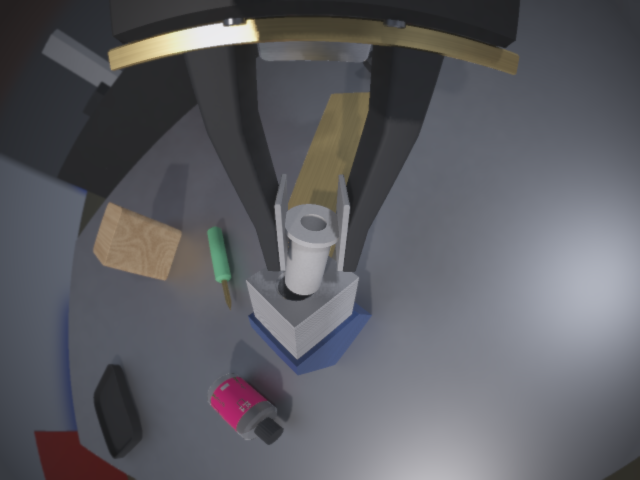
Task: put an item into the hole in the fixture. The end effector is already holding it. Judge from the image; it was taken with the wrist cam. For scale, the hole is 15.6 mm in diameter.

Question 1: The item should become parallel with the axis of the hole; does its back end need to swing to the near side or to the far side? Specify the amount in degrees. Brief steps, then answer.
Leading end at (303, 280)
30 mm back along its center line: (313, 226)
If it were straight, that would be at (301, 222)
The difference has a component of 3.0 px to the near side
At about 1.76 px/mm, that's 3.0 / 1.76 = 1.7 mm
Its back end leans asin(1.7 / 30) = 3° that way, so its leading end points to the far side
Final answer: 3 deg to the far side
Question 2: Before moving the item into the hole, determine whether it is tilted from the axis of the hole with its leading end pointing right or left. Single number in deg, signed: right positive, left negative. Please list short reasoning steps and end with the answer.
Leading end at (303, 280)
30 mm back along its center line: (313, 226)
If it were straight, that would be at (301, 222)
The difference has a component of 11.0 px right
At about 2.89 px/mm, that's 11.0 / 2.89 = 3.8 mm
Its back end leans asin(3.8 / 30) = 7° that way, so its leading end points left
Final answer: -7
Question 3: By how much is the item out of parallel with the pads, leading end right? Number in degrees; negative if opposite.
-7
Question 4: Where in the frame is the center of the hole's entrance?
(296, 284)
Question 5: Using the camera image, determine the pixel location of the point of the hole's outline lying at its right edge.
(314, 283)
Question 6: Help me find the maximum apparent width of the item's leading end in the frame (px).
36
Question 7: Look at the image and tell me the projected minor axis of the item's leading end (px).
28
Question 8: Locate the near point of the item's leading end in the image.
(303, 294)
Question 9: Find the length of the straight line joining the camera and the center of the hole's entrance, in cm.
11.9 cm
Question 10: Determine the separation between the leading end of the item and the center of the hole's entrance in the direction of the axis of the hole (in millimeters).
2.2
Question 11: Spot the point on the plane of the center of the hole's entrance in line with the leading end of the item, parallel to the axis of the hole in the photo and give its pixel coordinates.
(303, 283)
